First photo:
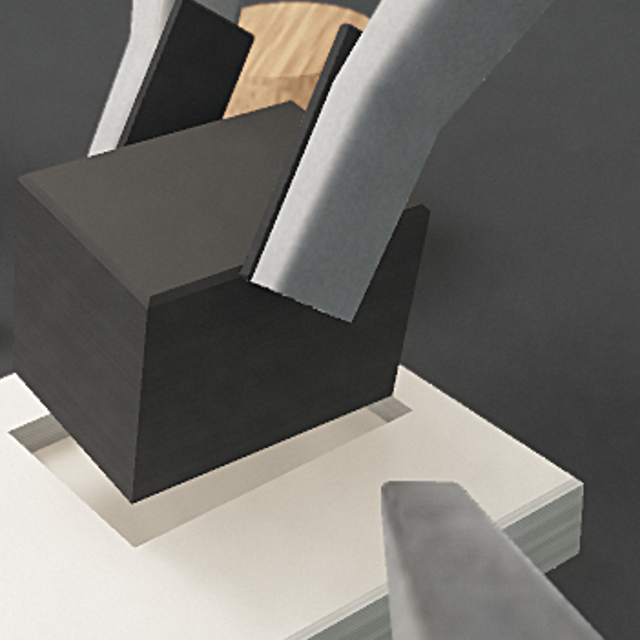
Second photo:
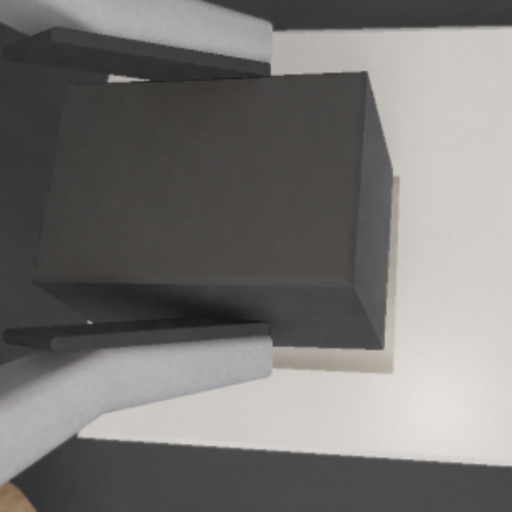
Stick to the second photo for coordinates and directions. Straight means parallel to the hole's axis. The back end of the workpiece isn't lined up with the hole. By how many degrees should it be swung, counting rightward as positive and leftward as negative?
+3°
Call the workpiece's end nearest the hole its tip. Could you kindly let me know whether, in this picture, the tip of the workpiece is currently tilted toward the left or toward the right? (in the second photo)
The tip is tilted toward the right.
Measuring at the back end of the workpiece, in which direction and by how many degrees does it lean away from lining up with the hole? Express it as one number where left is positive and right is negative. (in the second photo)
+3°
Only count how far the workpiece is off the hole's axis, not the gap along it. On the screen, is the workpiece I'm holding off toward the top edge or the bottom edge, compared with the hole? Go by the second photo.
top
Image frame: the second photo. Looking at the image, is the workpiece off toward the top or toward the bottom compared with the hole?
It's off toward the top of the image.
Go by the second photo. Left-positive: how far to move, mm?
1.0 mm
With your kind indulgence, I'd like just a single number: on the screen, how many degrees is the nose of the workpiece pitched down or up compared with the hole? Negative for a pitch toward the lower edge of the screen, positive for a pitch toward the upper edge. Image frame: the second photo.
-11°
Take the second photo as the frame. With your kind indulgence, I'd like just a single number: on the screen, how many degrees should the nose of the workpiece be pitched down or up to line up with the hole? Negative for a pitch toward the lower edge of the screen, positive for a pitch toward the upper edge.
+11°
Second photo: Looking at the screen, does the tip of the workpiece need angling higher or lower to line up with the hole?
Higher
